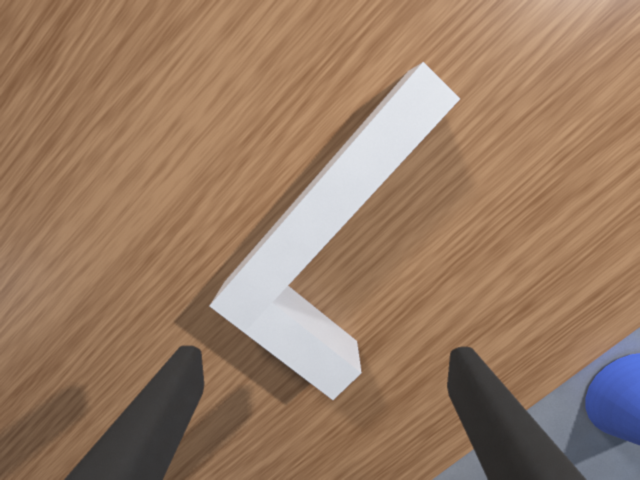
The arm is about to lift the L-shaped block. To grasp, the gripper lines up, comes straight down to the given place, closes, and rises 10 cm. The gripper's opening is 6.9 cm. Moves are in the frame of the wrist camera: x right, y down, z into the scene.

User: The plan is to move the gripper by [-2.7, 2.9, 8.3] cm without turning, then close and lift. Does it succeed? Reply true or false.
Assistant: false

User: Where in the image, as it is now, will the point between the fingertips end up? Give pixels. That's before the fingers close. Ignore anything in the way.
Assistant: [267, 376]

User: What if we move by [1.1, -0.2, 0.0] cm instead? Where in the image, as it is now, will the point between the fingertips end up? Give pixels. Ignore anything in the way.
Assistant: [363, 361]

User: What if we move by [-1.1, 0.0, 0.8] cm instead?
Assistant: [289, 360]
